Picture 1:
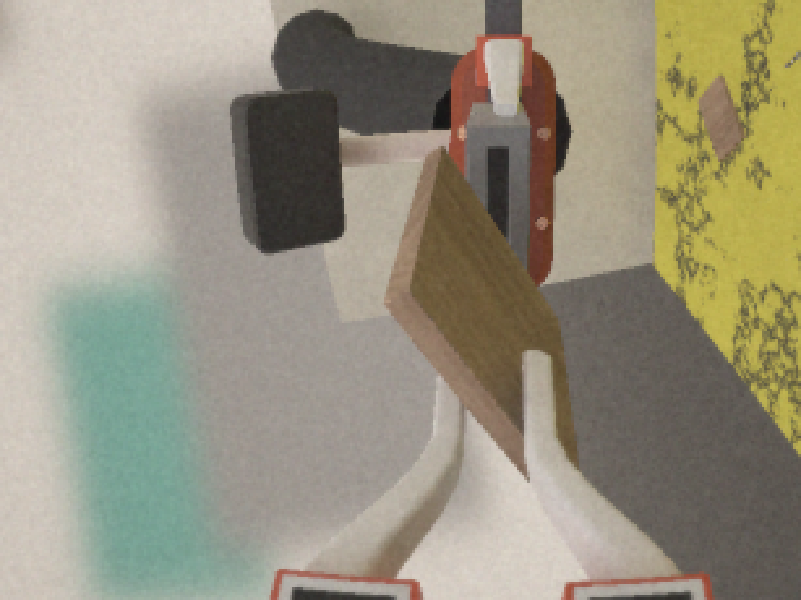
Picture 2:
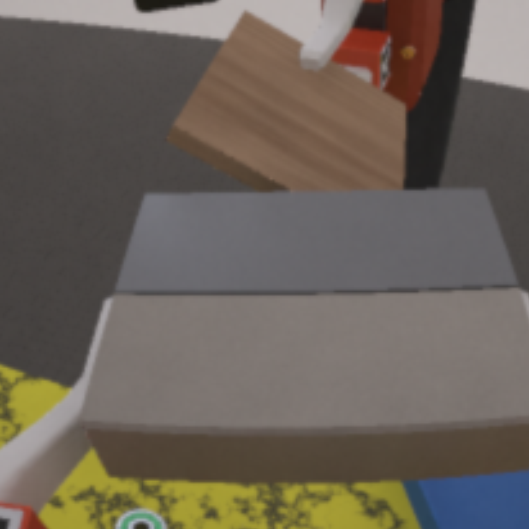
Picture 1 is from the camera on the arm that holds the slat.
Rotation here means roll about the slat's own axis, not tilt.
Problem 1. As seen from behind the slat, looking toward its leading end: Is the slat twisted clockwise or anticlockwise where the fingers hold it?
anticlockwise

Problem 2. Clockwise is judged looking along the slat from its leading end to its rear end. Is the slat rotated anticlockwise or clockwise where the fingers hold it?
clockwise
